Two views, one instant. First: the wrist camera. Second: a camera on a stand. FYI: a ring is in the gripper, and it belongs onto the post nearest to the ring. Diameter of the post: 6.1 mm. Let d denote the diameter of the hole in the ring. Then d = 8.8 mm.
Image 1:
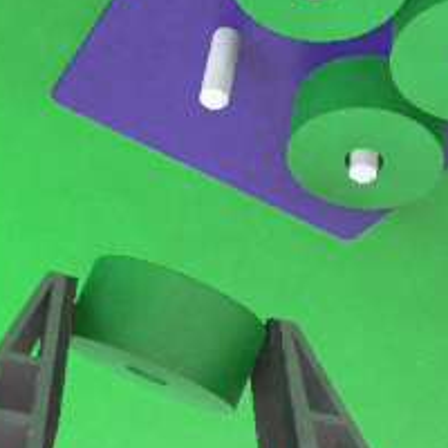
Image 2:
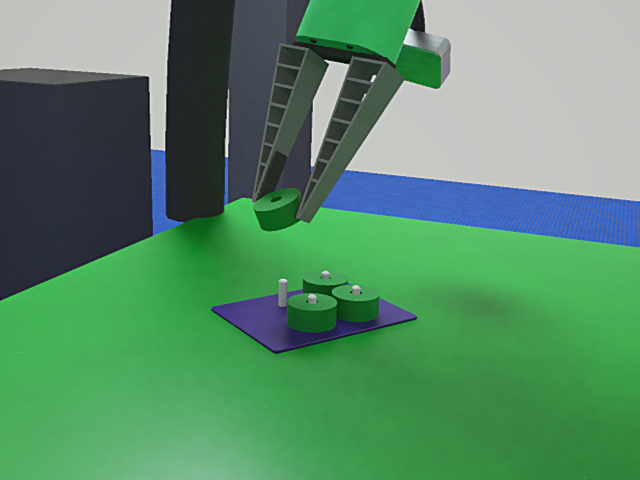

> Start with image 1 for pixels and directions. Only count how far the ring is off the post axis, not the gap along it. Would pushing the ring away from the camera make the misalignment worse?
Yes

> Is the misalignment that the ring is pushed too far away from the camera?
Yes

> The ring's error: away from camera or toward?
Away from the camera.

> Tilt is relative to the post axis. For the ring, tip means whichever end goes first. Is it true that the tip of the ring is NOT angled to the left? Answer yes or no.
yes

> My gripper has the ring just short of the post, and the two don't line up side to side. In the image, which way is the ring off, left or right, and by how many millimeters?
Right, 1.6 mm

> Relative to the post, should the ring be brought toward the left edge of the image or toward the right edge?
It should be brought toward the left edge.

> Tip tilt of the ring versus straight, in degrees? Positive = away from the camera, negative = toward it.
-19°

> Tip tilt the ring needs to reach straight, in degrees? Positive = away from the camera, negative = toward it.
+19°
